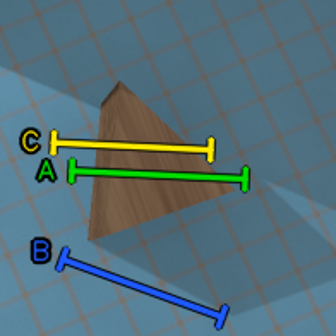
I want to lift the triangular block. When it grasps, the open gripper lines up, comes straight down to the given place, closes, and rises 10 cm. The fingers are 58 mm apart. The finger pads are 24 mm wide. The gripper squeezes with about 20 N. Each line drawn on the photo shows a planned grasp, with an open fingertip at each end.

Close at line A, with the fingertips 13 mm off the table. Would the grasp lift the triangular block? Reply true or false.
true
